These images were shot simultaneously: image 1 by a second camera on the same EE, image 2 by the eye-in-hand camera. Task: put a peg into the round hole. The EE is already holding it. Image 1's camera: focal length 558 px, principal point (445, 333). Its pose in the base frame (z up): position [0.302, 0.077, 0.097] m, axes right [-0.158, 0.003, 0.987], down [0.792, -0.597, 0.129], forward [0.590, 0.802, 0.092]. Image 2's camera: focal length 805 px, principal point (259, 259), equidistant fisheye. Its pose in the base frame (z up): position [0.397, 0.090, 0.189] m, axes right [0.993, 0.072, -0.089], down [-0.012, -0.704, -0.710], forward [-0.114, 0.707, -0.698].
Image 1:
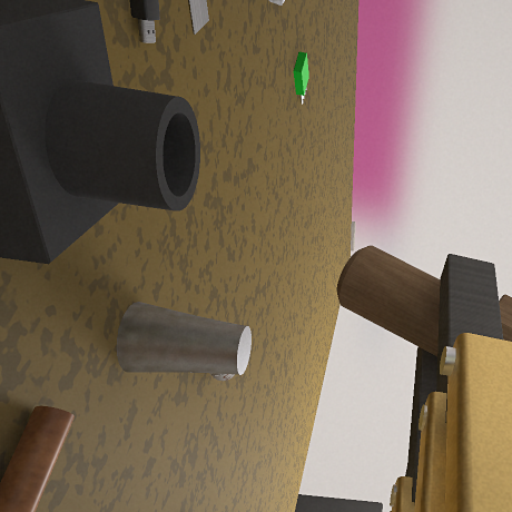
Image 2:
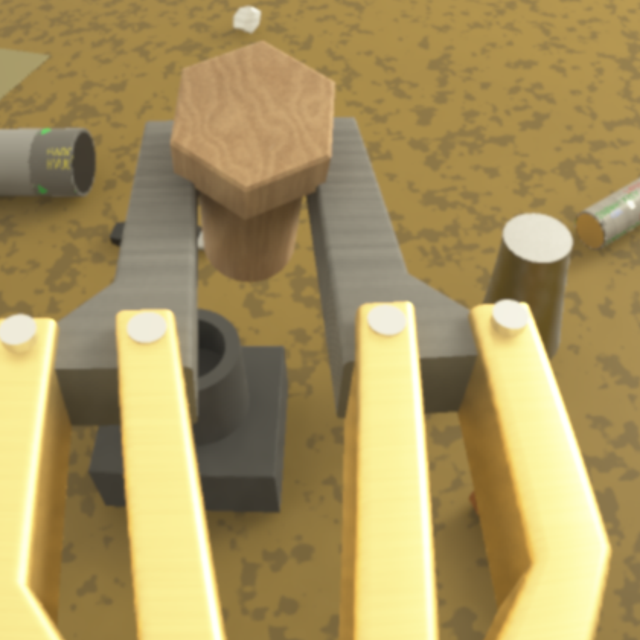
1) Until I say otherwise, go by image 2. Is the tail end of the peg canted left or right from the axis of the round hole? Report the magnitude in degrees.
2° right
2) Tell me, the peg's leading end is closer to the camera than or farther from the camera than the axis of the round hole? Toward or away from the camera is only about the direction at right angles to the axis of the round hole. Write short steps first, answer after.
Image 2: tip at (248, 243), round hole at (185, 348)
Image 1: tip at (351, 273), round hole at (180, 155)
Let g be the gap along the axis, d the offset away from image 2's camera, and s the offset to the right in image 2
s ≈ 17.3 mm
In image 2 it looks 16.5 mm out along the axis: 0.65 g + 0.76 d - 0.05 s = 16.5
In image 1 it looks 40.0 mm out along the axis: 0.93 g + 0.29 d + 0.22 s = 40.0
Solving: g = 43.4 mm, d = -14.2 mm
Answer: closer
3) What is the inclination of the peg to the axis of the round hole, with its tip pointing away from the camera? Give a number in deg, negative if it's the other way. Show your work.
If it were straight, the peg would be seen about 47° from end-on
It's seen about 23° from end-on
Its tail end leans 47 - 23 = 24° closer to the camera, so its tip points farther from the camera
Answer: 24
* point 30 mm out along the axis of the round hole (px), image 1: (307, 175)
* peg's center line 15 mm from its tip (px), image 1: (402, 299)
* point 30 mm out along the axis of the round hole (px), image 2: (164, 260)
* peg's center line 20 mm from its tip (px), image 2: (250, 195)
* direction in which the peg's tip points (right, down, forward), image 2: [-0.03, 0.38, 0.92]
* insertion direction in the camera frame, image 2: [0.09, 0.71, 0.70]
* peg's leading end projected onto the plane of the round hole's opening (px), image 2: (267, 380)
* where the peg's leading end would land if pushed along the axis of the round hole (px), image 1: (175, 248)
